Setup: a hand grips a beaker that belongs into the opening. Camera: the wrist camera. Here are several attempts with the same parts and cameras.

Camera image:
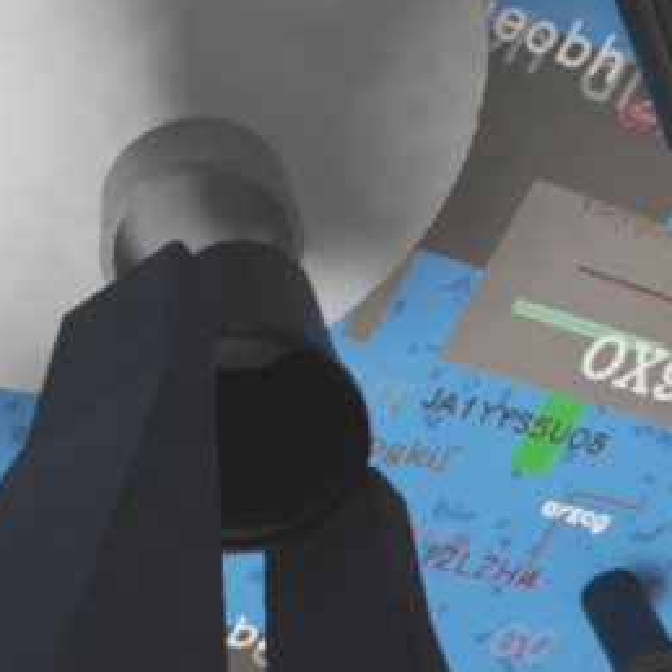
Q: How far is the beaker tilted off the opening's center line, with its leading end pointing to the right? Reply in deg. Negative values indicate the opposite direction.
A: +6.7

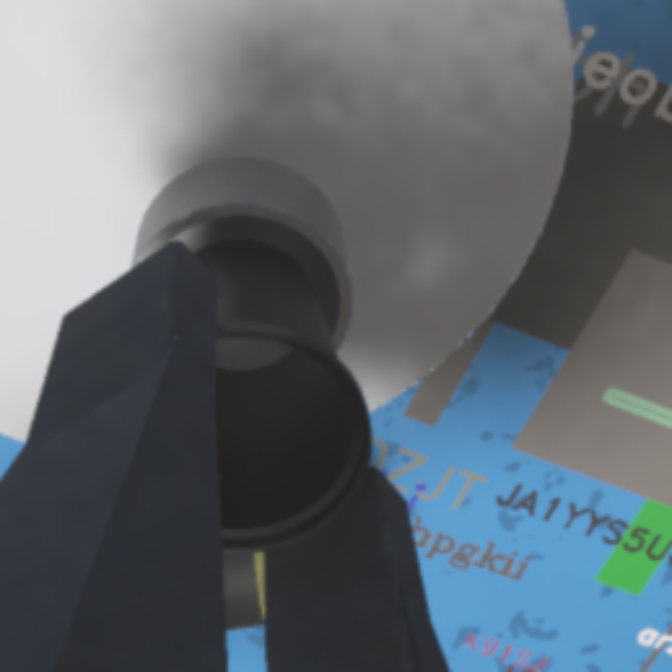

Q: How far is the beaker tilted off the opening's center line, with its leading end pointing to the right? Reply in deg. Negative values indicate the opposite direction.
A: 0.0

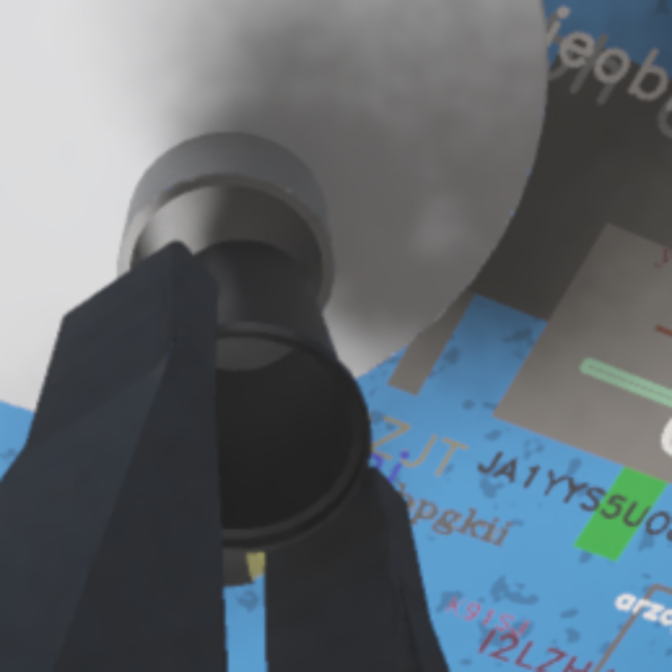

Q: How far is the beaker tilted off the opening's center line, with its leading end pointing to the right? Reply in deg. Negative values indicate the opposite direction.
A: -0.1

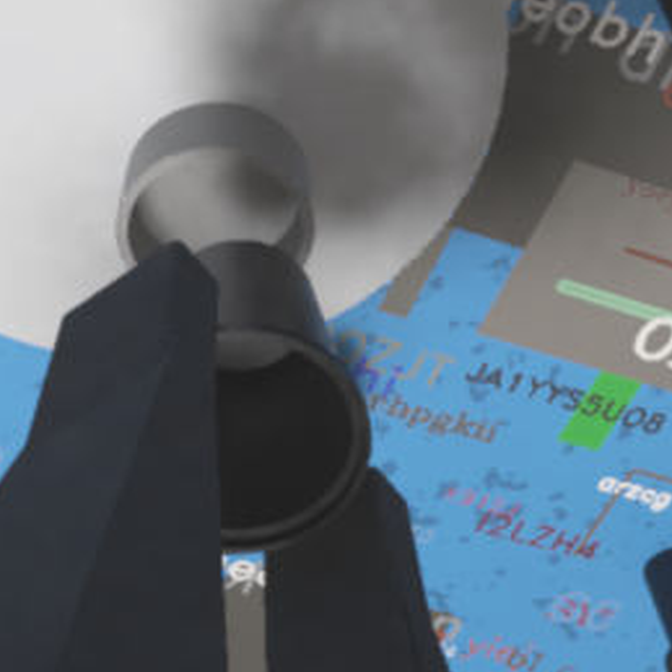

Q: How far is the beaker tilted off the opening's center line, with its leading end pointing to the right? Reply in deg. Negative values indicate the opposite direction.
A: -0.3

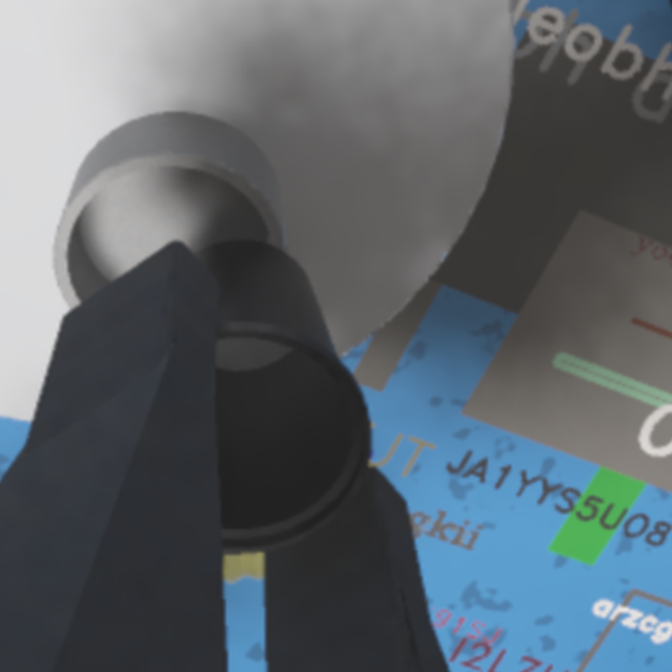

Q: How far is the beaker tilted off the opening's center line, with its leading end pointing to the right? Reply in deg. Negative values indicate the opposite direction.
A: 0.0

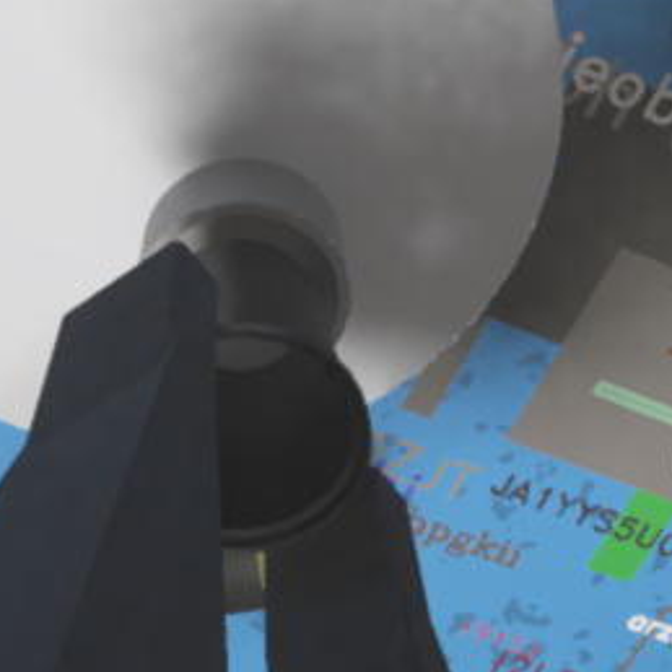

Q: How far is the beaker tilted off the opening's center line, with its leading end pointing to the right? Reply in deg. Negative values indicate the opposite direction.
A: -0.1

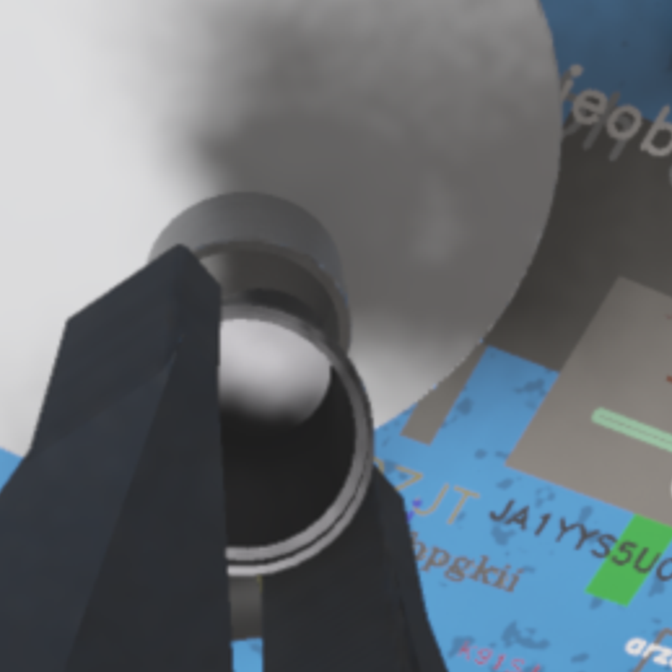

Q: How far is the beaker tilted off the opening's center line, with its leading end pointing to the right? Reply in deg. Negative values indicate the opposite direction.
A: +5.3
